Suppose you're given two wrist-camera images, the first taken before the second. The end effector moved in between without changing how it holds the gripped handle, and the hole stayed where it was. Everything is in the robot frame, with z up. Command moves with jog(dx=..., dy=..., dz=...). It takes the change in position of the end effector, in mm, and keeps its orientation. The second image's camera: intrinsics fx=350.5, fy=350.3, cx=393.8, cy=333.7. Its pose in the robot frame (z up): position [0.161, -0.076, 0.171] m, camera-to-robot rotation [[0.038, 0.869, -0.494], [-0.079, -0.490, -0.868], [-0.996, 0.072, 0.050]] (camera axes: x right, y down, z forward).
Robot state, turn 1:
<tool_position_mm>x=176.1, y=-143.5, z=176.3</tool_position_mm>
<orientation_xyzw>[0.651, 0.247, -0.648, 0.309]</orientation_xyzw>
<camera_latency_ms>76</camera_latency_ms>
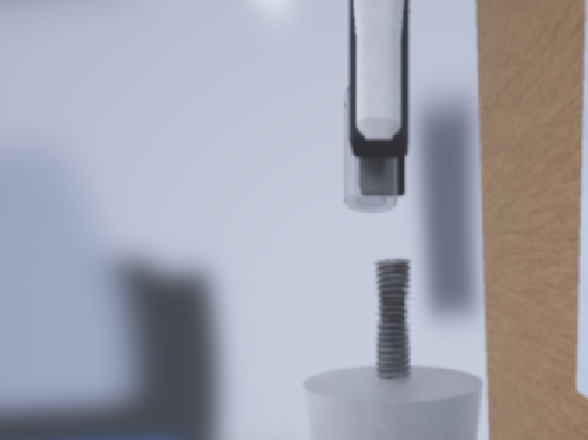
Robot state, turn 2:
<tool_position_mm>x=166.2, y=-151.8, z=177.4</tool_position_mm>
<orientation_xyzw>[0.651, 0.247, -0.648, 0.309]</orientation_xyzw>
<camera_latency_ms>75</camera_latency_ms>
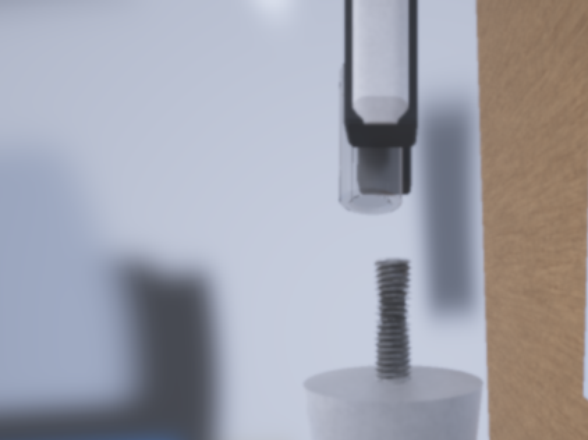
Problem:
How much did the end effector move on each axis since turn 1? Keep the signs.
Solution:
x=-9.9, y=-8.3, z=1.1
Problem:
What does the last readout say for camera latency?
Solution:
75 ms
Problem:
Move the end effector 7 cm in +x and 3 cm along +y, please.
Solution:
jog(dx=70.0, dy=30.0, dz=0.0)
